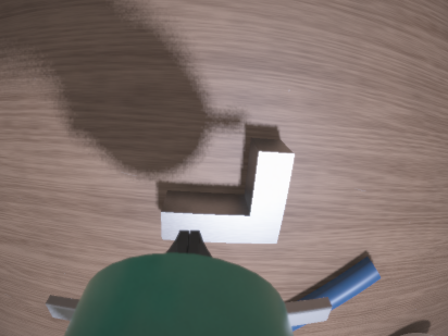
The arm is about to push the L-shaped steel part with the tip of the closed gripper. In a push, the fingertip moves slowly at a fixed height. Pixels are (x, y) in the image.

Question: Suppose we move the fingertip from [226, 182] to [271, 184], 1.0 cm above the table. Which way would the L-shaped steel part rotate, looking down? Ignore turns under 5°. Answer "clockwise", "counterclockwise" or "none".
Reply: clockwise
